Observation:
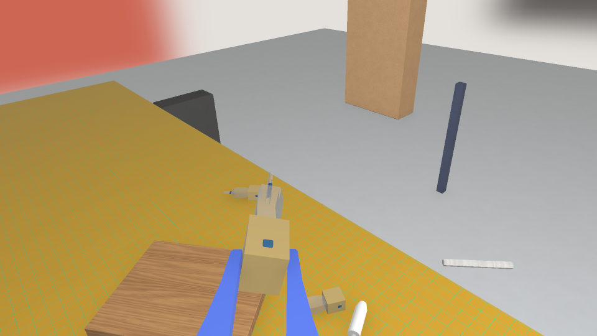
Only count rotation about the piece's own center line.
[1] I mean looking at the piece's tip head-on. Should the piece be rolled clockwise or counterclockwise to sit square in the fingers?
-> clockwise
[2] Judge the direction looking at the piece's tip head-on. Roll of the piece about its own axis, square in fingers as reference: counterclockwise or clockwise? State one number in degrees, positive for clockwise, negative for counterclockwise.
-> -12
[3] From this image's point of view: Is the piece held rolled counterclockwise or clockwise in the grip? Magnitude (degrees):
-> 12 deg clockwise
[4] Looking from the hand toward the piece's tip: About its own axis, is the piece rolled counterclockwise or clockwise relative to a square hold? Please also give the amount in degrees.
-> 12 deg clockwise
